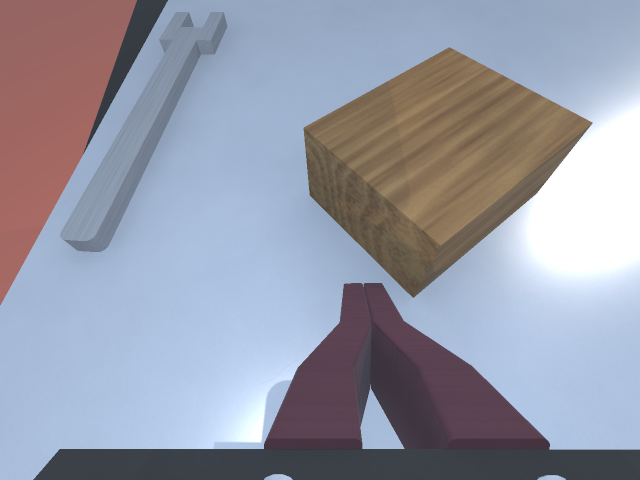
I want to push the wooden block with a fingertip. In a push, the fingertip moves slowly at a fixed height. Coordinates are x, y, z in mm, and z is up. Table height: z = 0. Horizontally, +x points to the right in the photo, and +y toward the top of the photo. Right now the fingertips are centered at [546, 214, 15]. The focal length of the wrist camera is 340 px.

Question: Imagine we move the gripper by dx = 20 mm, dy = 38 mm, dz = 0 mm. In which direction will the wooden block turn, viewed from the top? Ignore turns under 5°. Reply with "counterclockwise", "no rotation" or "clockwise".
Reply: no rotation
